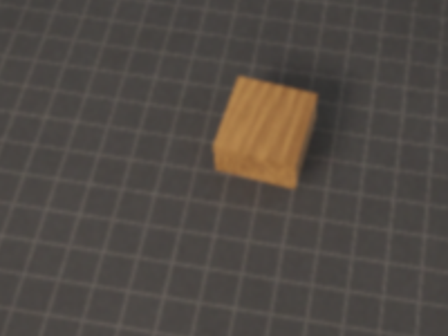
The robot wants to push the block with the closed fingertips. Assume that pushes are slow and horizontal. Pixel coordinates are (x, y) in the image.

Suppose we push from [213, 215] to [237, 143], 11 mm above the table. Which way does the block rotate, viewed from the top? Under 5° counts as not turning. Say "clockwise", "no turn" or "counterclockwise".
clockwise
